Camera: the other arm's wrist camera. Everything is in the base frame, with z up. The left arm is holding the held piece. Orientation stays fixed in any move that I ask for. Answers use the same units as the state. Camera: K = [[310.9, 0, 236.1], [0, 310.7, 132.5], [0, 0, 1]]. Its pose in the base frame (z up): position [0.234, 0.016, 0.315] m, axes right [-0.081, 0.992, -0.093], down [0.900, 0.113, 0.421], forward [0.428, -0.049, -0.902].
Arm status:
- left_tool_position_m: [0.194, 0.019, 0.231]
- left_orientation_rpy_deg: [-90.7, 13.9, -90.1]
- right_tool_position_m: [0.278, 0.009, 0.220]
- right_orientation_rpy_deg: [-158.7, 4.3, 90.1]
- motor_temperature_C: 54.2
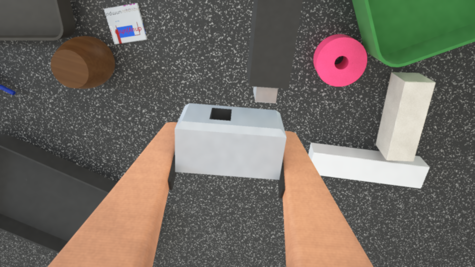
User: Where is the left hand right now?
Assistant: [0.194, 0.019, 0.231]
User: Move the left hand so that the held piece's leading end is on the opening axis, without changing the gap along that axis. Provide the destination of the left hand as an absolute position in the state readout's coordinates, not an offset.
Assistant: [0.194, 0.007, 0.233]
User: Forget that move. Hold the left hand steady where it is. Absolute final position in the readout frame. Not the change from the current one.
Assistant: [0.194, 0.019, 0.231]
